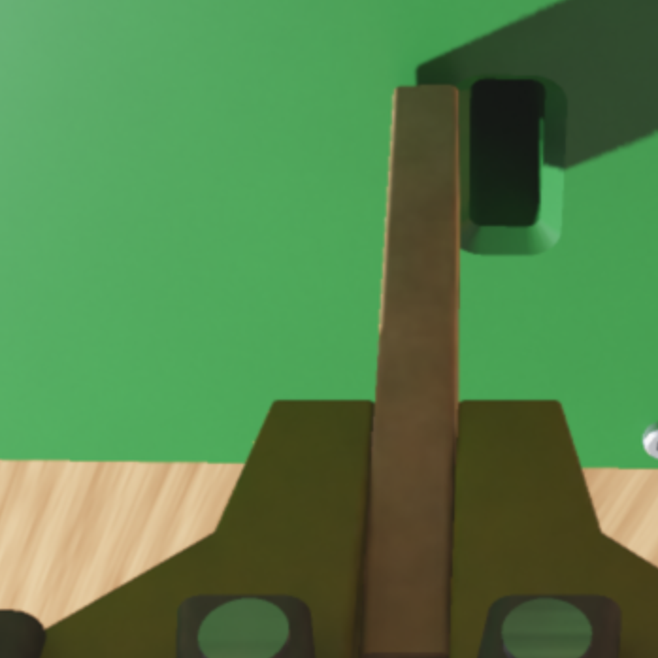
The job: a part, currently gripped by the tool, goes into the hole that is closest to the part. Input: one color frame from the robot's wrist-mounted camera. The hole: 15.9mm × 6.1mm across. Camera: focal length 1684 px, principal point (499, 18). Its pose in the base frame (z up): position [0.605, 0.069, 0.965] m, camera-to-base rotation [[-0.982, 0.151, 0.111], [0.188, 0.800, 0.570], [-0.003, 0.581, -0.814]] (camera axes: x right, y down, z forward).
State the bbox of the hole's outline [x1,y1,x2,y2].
[468, 91, 546, 241]
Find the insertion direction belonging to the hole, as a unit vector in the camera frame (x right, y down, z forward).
[0.00, -0.58, 0.81]
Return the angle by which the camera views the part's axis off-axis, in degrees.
41 deg
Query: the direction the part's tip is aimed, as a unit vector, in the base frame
[0.01, -0.01, -1.00]
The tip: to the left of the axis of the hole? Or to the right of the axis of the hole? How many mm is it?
left, 6 mm
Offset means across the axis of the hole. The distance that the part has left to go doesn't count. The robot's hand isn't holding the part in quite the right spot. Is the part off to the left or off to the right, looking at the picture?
It's off to the left.
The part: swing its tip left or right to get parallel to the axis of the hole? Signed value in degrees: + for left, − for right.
-1
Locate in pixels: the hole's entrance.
(506, 168)
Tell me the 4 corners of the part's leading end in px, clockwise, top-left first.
(393, 84), (457, 83), (460, 224), (400, 224)
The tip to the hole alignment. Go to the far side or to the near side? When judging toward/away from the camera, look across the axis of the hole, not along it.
far side
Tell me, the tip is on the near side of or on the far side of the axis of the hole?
near side
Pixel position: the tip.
(428, 156)
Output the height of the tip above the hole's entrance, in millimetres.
1 mm
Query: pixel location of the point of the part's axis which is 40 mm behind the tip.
(413, 585)
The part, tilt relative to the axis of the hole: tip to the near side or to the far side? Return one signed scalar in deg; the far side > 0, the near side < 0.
-1
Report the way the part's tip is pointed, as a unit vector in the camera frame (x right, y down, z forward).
[-0.01, -0.59, 0.81]
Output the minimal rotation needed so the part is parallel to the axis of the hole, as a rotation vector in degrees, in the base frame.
[1, 1, 0]
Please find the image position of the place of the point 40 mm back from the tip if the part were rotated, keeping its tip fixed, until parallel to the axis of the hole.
(403, 582)
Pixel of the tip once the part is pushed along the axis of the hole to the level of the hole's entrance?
(428, 145)
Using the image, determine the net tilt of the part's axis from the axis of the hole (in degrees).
1 deg
